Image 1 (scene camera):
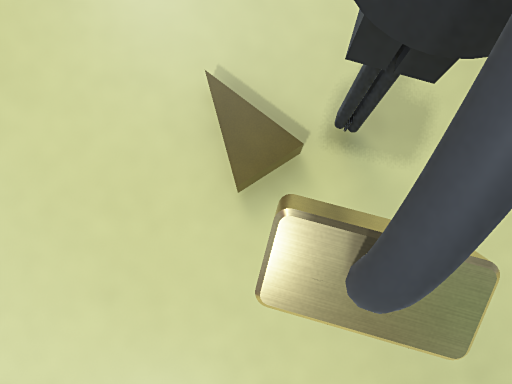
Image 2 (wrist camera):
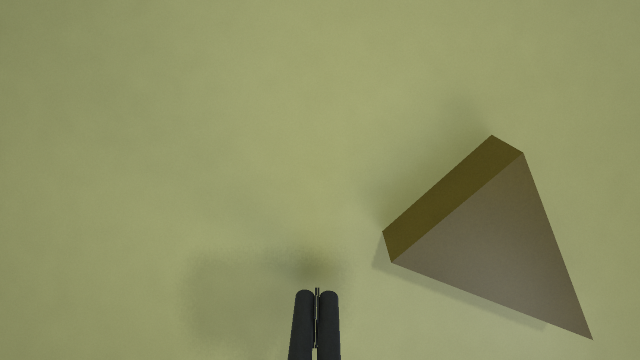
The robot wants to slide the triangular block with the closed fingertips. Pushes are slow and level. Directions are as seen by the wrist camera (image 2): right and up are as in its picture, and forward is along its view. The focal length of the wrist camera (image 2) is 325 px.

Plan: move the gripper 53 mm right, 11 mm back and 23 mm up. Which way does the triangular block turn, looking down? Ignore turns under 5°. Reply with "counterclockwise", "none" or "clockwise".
clockwise
